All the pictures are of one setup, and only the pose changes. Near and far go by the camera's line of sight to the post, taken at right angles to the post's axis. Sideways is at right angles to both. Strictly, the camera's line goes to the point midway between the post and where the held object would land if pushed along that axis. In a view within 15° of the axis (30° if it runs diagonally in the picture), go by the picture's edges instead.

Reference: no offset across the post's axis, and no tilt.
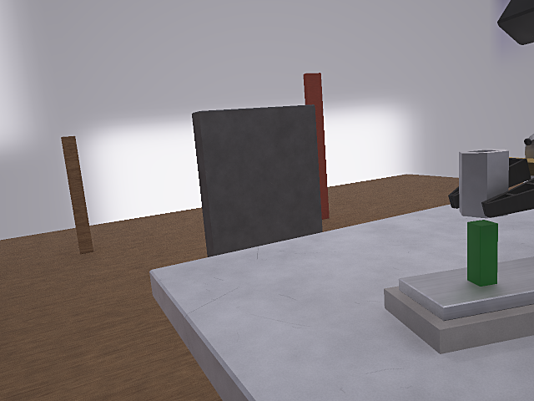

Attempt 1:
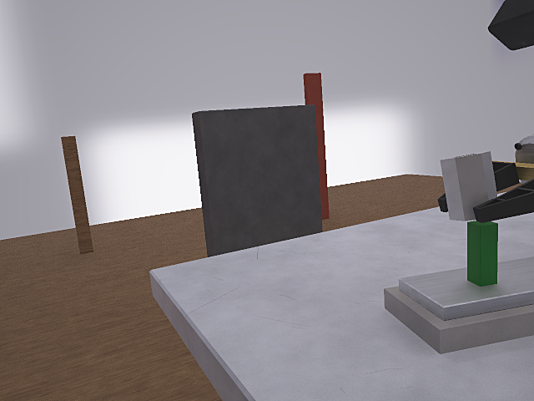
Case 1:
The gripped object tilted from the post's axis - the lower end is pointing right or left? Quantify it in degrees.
right, 8°

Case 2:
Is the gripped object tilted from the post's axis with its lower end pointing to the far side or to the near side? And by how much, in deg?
near side, 3°

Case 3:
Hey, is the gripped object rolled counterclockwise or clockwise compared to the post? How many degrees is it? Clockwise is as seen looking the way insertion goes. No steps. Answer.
clockwise, 29°
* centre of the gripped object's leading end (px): x=474, y=216
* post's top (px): x=482, y=222
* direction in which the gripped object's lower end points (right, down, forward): [0.18, 0.98, 0.05]
